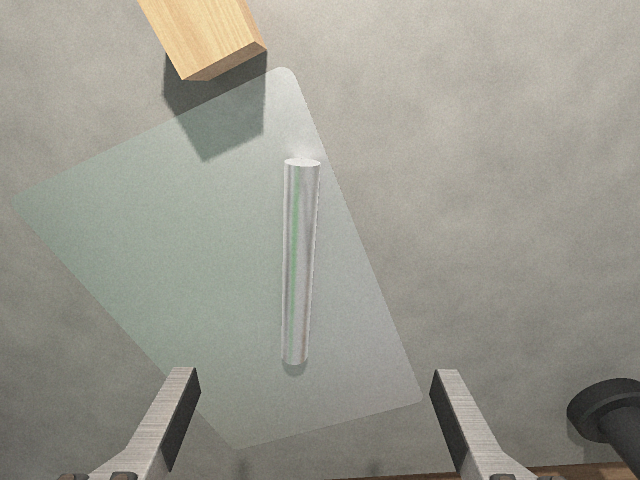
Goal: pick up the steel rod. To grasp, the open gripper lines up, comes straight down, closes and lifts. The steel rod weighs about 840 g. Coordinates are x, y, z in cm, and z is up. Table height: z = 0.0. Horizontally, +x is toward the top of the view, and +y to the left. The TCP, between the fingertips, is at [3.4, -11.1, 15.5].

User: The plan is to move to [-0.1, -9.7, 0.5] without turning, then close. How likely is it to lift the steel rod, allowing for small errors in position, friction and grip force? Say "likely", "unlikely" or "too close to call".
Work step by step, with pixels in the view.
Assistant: Open fingertips: [247, 265] and [356, 266]
Their height above the table: 0.5 cm
Way in: clear.
The fingers overlap it by 2.1 cm from their tips.
Width at the pads: 2.6 cm
Once gripped, the pads press on it head-on.
Weight: about 840 g
Center of mass: [297, 273], 0.3 cm horizontally from the middle of where it's gripped
The pads can hold that.
Answer: likely

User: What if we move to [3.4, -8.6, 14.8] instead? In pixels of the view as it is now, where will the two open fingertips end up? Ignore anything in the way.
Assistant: [147, 365] and [369, 367]

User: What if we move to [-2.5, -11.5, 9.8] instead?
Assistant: [249, 369] and [395, 370]
